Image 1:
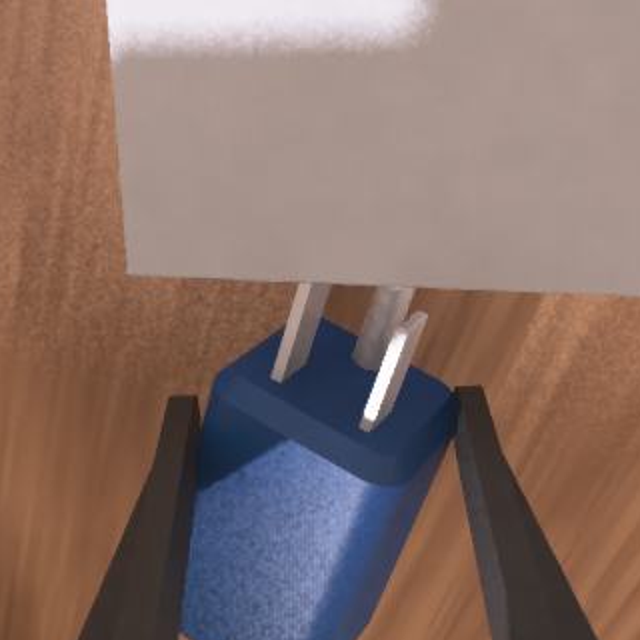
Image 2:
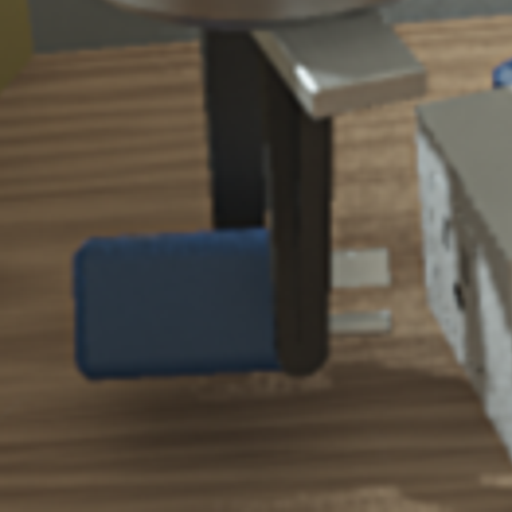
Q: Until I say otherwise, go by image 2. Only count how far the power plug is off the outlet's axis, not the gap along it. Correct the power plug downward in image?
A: No
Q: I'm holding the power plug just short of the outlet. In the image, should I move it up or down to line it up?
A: up
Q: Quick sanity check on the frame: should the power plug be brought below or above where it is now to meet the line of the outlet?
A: Above
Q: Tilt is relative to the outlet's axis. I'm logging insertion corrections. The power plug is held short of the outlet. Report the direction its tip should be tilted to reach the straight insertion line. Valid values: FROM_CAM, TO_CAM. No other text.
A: FROM_CAM
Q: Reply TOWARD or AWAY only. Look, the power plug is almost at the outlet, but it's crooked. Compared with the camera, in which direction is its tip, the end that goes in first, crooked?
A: TOWARD
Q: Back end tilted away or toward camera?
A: away
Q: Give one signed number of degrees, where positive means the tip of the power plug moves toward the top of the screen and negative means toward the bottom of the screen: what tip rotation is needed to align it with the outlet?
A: 9.1
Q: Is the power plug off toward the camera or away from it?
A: toward
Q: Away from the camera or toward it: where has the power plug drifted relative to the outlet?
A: Toward it
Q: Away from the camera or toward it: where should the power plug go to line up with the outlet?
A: Away from it
